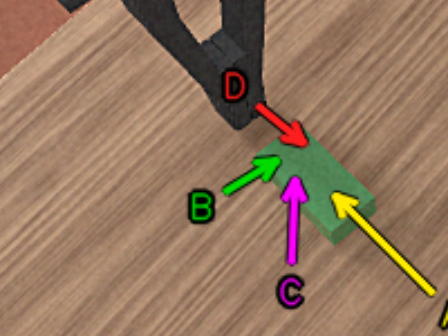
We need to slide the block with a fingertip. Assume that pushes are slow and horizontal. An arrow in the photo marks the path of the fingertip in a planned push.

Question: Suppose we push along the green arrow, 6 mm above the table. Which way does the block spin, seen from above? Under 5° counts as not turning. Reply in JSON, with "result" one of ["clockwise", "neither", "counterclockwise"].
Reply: {"result": "clockwise"}
